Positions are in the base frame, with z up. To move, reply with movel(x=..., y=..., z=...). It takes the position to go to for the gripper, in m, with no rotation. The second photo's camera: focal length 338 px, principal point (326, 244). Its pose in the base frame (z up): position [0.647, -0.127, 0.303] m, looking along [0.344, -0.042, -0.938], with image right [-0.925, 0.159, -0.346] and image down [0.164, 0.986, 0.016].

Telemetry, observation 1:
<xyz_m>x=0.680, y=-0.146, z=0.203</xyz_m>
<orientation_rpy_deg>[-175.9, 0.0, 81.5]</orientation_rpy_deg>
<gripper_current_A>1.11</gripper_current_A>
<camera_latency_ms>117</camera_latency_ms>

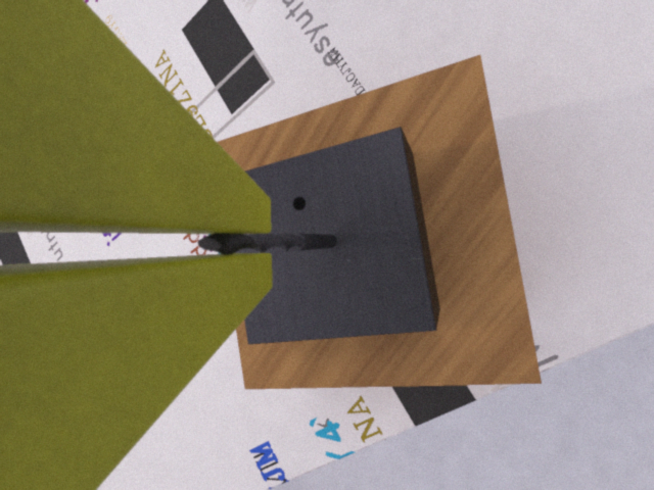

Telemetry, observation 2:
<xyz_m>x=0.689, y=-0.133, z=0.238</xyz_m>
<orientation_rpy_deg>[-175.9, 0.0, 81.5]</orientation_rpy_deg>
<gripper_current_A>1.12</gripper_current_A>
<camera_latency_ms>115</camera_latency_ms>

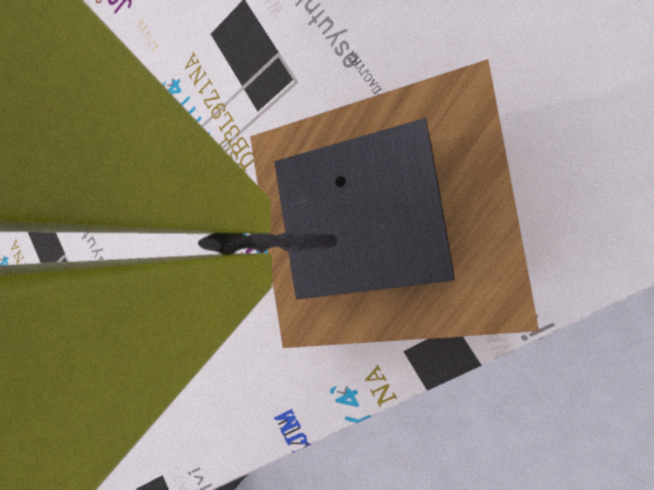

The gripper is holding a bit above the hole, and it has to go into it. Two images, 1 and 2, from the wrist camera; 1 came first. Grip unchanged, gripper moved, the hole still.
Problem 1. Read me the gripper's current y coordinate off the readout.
-0.133

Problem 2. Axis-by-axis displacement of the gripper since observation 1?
x=0.009, y=0.013, z=0.035

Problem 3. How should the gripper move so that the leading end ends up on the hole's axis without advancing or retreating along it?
movel(x=0.693, y=-0.164, z=0.238)

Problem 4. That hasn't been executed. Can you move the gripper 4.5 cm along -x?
movel(x=0.644, y=-0.133, z=0.238)
